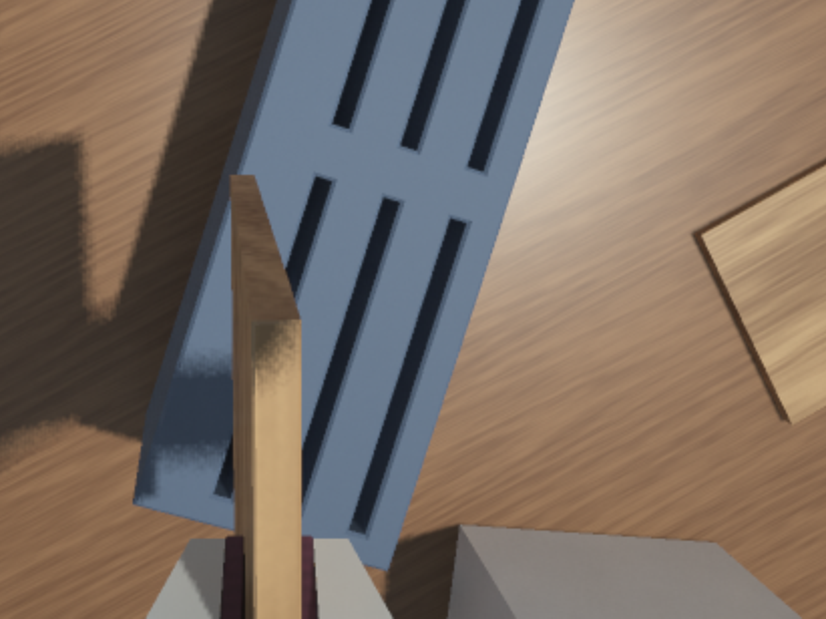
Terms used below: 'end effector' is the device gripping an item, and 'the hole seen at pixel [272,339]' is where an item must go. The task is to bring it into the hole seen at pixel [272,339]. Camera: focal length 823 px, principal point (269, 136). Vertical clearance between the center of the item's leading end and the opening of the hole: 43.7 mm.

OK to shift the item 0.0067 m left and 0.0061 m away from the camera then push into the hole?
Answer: Not yet. That move goes the wrong way. Tilt the item's rear end 3° towards the camera, pivoting on its leading end. Roll it 18° clockwise, as seen from its rear end. Move the item 0.0067 m right and 0.0061 m away from the camera. Then guide it straight in.

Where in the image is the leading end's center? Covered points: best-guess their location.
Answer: (244, 407)

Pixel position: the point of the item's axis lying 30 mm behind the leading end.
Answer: (257, 544)

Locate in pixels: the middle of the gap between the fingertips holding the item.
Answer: (269, 609)

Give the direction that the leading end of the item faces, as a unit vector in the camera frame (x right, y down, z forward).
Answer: [-0.07, -0.12, 0.99]

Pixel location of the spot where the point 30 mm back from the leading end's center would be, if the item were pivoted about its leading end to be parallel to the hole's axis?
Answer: (262, 527)

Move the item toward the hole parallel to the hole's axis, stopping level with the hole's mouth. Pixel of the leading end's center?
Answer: (230, 316)

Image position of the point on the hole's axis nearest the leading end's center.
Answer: (302, 438)
